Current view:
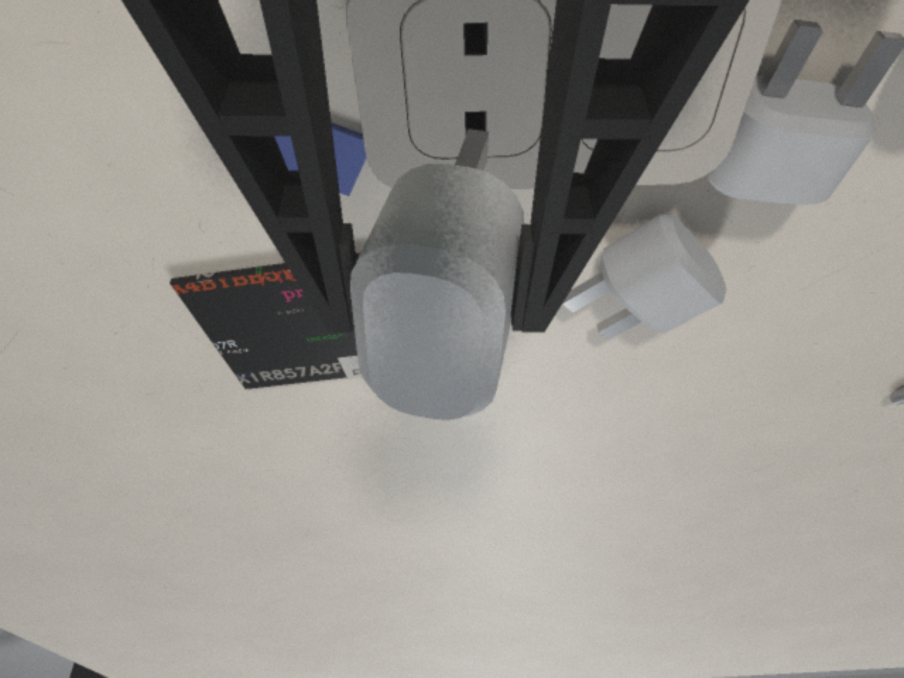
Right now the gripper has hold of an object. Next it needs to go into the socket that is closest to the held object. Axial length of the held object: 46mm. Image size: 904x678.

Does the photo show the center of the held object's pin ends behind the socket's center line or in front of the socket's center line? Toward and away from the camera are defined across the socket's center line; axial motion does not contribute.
Behind
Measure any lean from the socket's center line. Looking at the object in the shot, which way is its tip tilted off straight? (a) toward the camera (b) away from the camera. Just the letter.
b
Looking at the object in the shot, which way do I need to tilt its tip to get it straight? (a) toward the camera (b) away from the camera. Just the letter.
a
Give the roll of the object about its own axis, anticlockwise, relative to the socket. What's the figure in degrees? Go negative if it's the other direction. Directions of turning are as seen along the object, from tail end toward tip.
-3
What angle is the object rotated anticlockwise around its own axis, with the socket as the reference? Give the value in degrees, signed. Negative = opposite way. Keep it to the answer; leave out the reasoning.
-3
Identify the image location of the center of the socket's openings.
(475,84)
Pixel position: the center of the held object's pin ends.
(475,192)
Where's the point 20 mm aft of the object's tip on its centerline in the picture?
(455,252)
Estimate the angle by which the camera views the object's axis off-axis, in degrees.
35
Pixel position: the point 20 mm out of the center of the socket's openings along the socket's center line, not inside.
(479,134)
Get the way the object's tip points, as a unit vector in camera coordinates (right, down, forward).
[0.20, -0.69, 0.69]
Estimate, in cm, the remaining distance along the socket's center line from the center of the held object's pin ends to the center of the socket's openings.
3.60 cm
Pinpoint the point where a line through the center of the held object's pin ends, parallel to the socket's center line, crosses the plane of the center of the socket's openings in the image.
(468,94)
